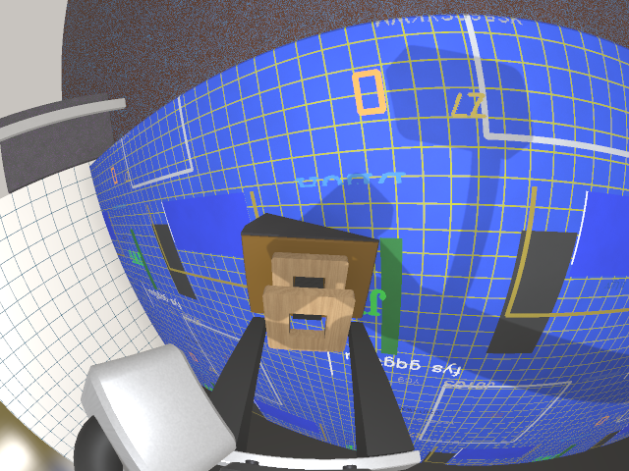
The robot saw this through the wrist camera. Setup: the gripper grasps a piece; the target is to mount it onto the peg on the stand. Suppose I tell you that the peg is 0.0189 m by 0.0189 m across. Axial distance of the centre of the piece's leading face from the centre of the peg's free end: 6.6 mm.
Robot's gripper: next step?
It's lined up and straight, so slide it straight on.
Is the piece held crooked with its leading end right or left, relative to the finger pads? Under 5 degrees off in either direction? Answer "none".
none
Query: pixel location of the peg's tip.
[307, 309]
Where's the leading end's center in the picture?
[307, 318]
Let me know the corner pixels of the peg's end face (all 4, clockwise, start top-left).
[292, 297], [323, 299], [321, 320], [292, 318]
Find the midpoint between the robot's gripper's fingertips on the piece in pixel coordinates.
[307, 324]
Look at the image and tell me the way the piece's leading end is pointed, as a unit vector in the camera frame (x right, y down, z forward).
[0.02, -0.47, 0.88]
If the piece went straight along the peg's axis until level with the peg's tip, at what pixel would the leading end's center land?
[308, 310]
